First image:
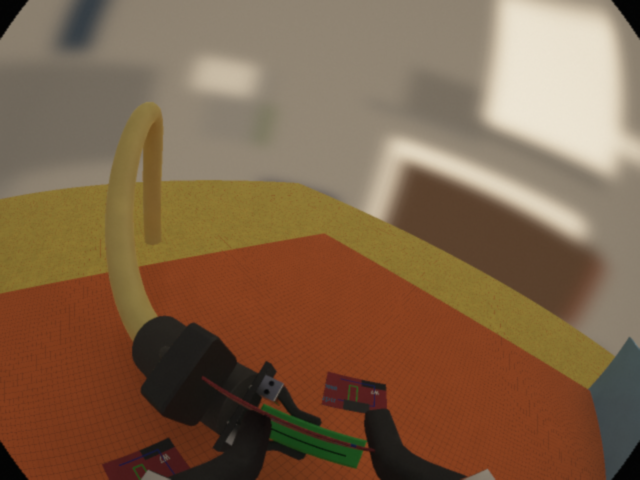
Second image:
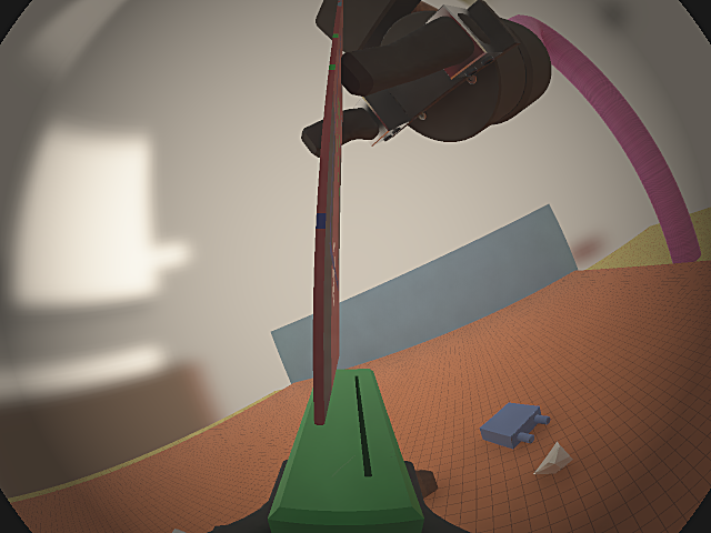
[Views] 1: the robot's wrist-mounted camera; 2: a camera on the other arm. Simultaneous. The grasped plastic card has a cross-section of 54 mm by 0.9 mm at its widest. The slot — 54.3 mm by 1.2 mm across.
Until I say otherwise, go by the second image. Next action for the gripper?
Swing the grasped plastic card's back end 8.1° closer to the camera, pivoting on its tip. Shift the grasped plastic card 5.7 mm right and 14.9 mm farther from the camera. Then slide it straight in.
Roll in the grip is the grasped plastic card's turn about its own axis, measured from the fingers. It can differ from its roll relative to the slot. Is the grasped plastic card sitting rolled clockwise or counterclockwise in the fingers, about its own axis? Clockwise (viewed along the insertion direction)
Clockwise
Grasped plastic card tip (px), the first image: [284, 425]
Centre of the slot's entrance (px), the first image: [305, 442]
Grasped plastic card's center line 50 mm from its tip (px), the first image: [286, 424]
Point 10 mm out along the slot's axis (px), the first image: [304, 443]
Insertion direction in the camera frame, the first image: [-0.02, 0.76, 0.65]
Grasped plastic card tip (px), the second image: [333, 372]
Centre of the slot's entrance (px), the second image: [360, 408]
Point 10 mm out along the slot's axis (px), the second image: [360, 373]
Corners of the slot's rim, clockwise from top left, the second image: [354, 376], [358, 376], [371, 472], [364, 472]
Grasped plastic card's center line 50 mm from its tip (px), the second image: [337, 144]
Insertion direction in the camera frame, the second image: [0.00, 1.00, -0.09]
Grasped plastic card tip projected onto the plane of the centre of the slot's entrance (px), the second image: [335, 439]
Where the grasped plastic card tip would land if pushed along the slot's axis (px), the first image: [287, 427]
